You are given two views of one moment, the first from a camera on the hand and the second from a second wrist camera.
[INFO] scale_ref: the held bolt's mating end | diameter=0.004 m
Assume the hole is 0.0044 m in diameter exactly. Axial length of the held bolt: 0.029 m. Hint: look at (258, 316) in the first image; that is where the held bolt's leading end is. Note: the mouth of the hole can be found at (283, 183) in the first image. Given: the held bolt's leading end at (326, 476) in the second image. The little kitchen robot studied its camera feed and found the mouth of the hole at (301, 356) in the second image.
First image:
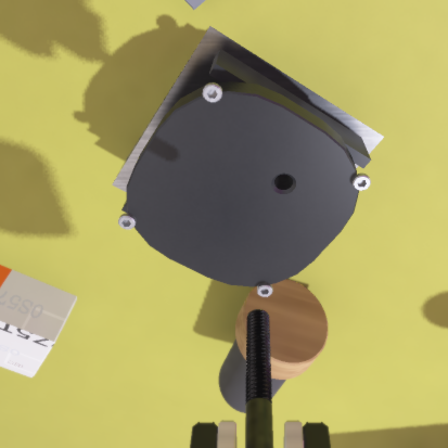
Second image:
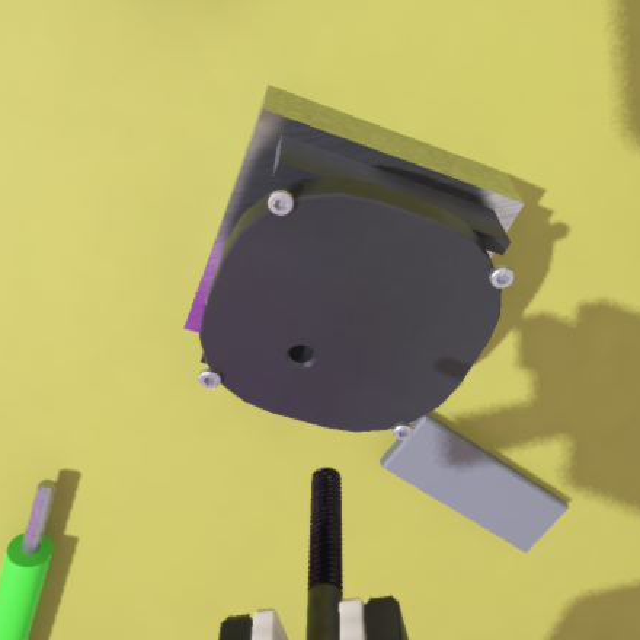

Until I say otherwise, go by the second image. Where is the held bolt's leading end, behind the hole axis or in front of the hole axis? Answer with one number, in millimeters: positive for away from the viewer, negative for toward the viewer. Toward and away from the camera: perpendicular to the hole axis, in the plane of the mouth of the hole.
-8.0

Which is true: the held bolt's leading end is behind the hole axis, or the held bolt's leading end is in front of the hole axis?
In front

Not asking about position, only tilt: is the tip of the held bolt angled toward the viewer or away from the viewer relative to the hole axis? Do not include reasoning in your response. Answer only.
Away

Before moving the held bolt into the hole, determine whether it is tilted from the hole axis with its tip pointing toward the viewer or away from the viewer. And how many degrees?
Away, 2°

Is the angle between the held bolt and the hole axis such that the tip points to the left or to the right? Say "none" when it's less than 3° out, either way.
none

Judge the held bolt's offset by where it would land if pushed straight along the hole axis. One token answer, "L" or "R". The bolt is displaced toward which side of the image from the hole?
R

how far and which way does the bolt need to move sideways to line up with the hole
4.0 mm left
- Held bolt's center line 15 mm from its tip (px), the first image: (258, 403)
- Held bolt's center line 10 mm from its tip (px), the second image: (325, 548)
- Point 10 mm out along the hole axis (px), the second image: (300, 398)
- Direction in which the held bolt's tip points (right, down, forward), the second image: [0.02, -0.44, 0.90]
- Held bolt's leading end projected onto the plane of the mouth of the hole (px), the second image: (323, 322)
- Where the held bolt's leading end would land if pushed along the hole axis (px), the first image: (259, 208)

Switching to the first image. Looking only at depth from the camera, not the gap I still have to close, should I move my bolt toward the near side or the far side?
Toward the near side.

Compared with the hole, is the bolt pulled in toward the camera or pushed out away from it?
Pushed out
